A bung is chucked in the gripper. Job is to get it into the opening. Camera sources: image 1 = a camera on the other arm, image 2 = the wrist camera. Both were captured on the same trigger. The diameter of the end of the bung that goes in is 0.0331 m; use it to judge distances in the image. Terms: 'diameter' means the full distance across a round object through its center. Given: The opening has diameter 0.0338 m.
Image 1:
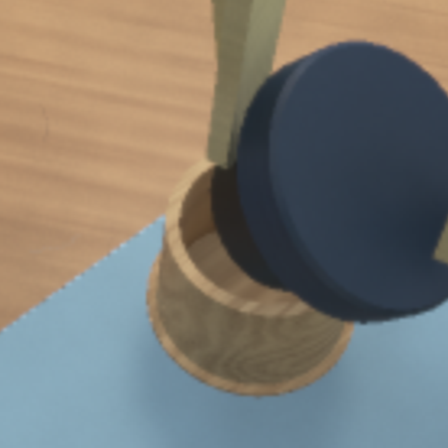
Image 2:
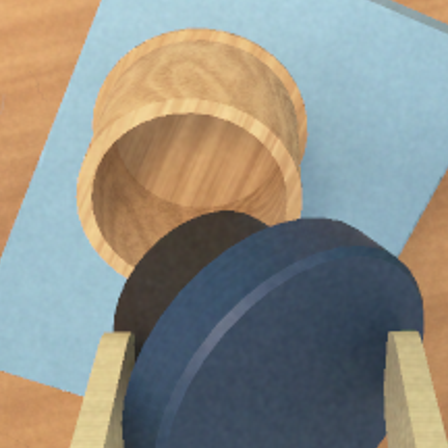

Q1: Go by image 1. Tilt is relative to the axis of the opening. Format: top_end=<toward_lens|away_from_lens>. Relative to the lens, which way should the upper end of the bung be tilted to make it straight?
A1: top_end=away_from_lens

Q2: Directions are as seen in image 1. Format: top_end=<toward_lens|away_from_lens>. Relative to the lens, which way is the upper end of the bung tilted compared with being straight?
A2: top_end=toward_lens

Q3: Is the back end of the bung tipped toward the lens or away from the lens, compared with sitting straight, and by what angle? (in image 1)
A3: Toward the lens, 10°

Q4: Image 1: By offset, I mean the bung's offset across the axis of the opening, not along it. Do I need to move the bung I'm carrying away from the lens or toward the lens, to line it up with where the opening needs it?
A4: I need to move it away from the lens.

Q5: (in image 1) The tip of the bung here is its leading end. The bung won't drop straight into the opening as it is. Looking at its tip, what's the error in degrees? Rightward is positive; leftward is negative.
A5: -34°

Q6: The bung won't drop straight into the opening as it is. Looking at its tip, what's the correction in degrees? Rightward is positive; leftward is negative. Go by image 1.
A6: +34°
